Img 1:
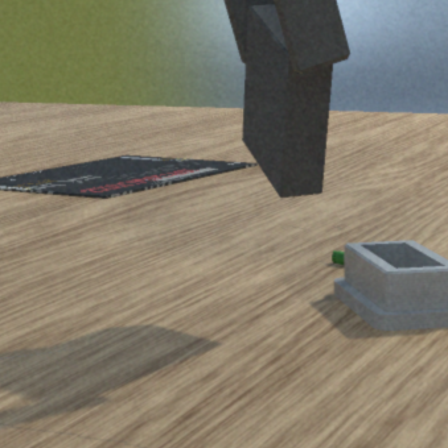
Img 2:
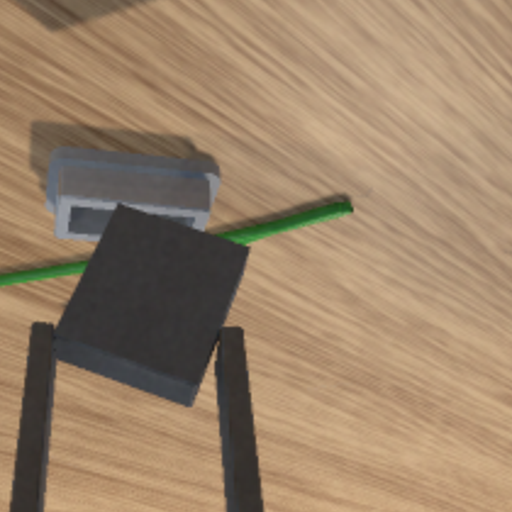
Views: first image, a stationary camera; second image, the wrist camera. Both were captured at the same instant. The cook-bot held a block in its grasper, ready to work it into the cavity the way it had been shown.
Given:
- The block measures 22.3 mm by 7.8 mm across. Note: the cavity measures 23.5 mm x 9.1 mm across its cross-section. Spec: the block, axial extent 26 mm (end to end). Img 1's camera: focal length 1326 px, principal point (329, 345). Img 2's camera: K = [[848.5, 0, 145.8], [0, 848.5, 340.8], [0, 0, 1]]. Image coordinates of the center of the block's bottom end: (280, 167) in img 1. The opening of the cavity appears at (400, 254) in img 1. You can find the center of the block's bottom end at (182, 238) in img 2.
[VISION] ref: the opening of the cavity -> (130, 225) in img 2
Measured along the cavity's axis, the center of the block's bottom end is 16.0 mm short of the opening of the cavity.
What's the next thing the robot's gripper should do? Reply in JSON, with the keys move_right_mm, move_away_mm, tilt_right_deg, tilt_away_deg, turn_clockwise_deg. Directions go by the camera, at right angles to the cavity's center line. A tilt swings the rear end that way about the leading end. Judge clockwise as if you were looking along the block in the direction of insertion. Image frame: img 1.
{"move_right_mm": 21.8, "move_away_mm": -0.1, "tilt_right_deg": -5, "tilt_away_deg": 20, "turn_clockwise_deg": 7}
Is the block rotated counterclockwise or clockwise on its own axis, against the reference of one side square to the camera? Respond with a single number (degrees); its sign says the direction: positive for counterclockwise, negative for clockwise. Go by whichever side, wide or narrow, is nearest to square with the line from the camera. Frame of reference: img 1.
+20
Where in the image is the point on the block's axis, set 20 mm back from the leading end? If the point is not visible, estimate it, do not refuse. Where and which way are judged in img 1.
(287, 63)
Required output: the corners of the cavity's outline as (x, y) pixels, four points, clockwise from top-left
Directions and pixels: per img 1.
(359, 244), (405, 242), (445, 265), (396, 268)
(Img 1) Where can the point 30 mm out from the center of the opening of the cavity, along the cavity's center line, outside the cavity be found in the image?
(403, 88)
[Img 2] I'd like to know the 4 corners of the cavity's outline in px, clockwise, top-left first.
(71, 205), (195, 217), (186, 243), (67, 232)
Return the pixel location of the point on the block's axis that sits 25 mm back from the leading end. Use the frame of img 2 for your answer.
(126, 364)
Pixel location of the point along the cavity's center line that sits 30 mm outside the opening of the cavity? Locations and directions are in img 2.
(128, 367)
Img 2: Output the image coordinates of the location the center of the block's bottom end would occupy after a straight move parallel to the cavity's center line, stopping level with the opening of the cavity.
(181, 159)
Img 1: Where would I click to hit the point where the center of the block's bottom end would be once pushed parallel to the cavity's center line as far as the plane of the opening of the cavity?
(281, 254)
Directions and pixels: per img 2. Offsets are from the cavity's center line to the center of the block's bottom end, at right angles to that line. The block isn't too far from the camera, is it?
No, it isn't.
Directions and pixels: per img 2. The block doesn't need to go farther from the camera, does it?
Yes, it does.
